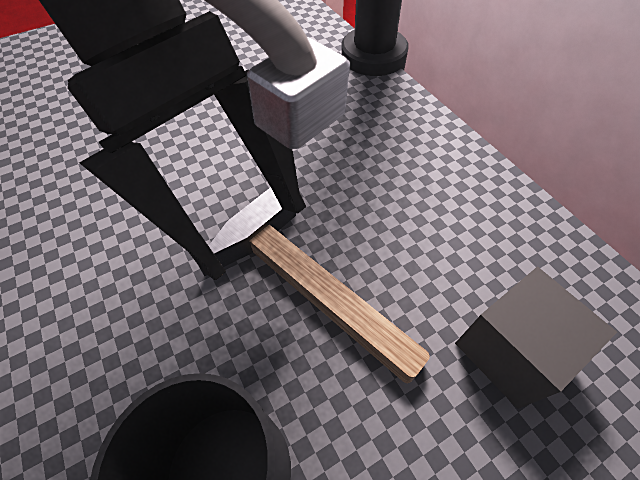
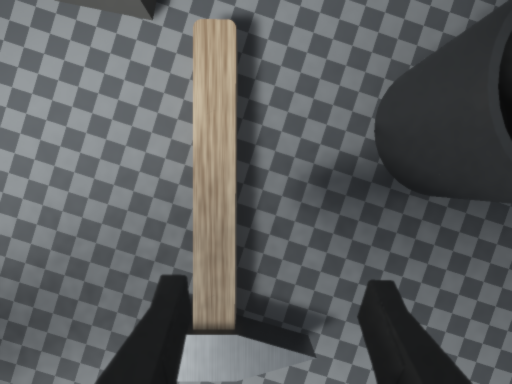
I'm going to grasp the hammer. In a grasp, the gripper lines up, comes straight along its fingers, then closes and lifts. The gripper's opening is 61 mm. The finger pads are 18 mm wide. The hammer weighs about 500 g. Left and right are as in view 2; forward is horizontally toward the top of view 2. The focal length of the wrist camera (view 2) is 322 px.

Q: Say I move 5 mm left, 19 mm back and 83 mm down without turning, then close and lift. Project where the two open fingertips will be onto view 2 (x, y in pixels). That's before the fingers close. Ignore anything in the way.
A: [207, 276] and [306, 279]

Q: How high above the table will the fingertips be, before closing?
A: 9 mm

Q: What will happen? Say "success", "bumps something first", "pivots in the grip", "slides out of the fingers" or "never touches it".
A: bumps something first

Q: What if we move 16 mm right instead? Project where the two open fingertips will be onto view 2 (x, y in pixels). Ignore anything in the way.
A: [235, 294] and [407, 298]

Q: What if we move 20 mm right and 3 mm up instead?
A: [246, 297] and [421, 301]
